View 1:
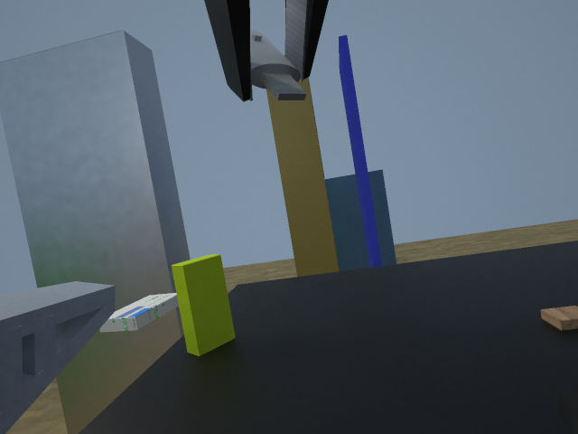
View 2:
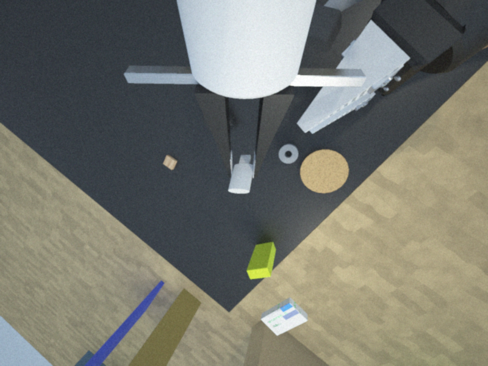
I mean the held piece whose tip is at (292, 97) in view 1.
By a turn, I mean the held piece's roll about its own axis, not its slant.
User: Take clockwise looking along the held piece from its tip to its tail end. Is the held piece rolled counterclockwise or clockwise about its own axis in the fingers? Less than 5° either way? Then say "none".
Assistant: clockwise
